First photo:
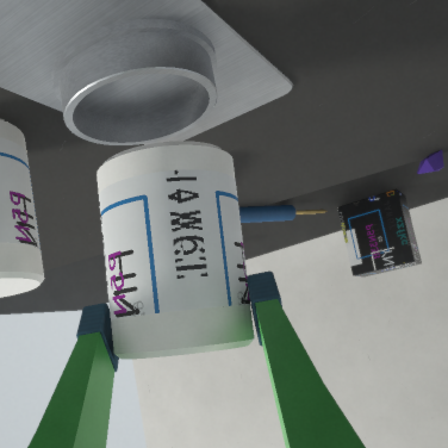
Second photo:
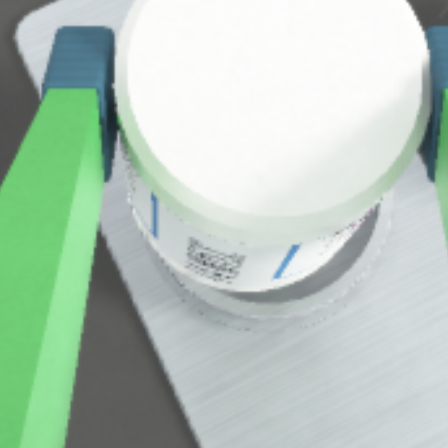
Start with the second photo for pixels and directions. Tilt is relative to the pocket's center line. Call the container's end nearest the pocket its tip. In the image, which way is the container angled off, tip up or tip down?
Tip down

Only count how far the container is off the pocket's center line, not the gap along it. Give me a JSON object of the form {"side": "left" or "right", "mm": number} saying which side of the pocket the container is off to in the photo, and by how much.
{"side": "left", "mm": 5}

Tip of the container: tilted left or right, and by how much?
Left by 4°

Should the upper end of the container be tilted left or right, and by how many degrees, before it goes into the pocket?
Left, 4 degrees

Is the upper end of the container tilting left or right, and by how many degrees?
Right, 4 degrees
